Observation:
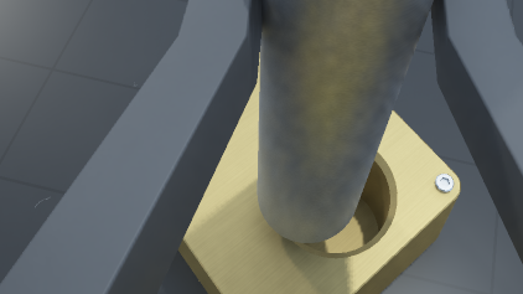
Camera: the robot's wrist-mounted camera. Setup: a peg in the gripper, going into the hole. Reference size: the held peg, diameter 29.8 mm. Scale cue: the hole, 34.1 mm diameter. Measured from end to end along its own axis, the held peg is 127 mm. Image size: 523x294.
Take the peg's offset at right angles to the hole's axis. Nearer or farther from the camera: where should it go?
farther

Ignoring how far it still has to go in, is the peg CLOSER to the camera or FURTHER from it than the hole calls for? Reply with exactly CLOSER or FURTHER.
CLOSER

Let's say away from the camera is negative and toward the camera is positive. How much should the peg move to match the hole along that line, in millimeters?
-3 mm

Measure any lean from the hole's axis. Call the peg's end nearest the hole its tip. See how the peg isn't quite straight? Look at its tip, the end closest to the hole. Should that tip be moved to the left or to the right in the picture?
Right

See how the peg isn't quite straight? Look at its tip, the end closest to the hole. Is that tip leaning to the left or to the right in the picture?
Left

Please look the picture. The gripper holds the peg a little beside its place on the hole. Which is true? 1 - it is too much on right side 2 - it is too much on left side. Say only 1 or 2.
2

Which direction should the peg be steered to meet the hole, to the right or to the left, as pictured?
It should be steered to the right.

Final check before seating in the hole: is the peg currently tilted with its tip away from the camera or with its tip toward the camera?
It is tilted with its tip 2° away from the camera.

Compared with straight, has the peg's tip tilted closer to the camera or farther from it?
Farther from the camera.

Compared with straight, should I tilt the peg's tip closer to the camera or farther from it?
Closer to the camera.
